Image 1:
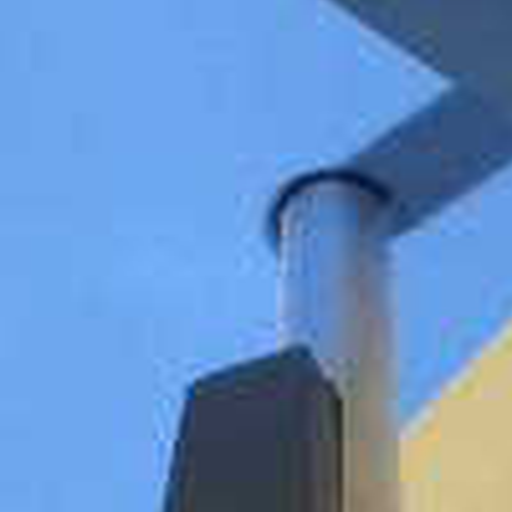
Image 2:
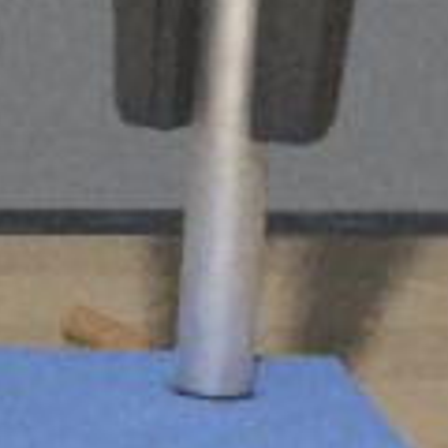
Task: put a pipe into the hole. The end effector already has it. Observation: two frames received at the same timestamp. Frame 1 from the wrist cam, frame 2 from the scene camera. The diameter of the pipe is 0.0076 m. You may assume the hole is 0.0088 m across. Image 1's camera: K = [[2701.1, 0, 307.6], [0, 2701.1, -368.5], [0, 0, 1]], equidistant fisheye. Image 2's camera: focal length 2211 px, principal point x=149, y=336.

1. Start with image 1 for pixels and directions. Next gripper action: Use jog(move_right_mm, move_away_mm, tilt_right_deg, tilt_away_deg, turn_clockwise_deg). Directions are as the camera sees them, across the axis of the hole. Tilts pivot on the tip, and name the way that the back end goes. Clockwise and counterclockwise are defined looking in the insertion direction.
jog(-0.1, -0.1, 0, 0, 0)
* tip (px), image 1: x=335, y=226
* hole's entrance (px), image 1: x=334, y=224
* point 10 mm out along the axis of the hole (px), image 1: x=335, y=307
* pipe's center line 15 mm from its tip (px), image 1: x=337, y=354
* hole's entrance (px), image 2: x=211, y=387
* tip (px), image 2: x=212, y=385
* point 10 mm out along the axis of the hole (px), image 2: x=219, y=286
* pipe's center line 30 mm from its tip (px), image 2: x=235, y=75
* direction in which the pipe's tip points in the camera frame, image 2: [-0.06, 0.97, 0.23]
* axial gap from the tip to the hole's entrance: 0.2 mm
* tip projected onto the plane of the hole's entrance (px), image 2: x=212, y=387
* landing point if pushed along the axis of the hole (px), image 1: x=335, y=225
